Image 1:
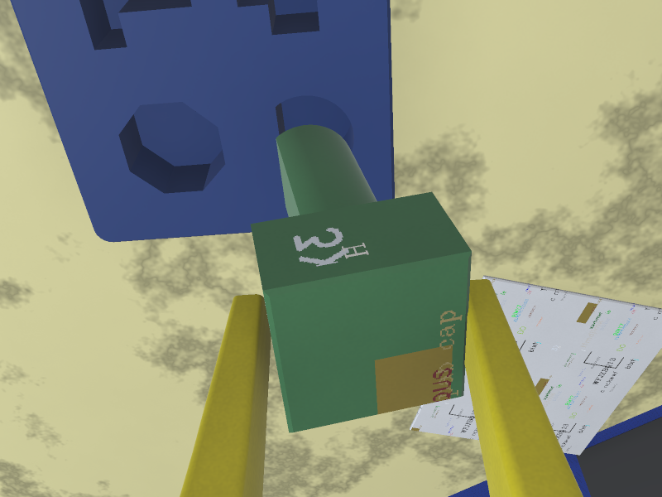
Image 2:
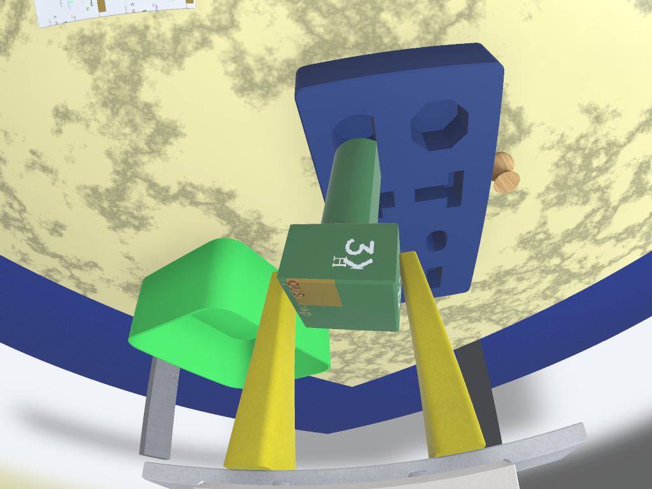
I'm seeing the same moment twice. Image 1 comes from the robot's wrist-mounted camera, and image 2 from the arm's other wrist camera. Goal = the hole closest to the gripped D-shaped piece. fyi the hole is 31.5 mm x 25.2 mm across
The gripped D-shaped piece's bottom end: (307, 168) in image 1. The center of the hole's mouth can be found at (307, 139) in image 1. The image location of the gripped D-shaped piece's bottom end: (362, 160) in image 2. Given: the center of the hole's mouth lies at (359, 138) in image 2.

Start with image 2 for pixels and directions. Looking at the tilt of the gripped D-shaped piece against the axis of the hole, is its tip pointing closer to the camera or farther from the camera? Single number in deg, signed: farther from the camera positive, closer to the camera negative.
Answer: -1

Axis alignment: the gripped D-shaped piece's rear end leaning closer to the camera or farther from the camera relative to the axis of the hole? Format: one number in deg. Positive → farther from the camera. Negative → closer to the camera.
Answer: 1

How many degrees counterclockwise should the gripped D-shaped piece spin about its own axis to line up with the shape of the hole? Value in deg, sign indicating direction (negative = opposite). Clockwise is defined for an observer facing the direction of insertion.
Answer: 0

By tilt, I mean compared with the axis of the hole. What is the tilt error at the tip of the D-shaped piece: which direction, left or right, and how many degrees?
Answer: Right, 11°
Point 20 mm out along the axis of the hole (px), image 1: (306, 168)
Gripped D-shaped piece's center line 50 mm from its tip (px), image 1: (340, 258)
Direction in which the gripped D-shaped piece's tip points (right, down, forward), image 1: [-0.19, -0.56, 0.80]
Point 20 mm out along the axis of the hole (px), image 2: (363, 160)
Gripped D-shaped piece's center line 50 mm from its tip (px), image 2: (353, 237)
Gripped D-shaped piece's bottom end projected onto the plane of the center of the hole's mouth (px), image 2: (358, 138)
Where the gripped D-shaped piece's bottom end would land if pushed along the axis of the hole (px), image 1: (308, 139)
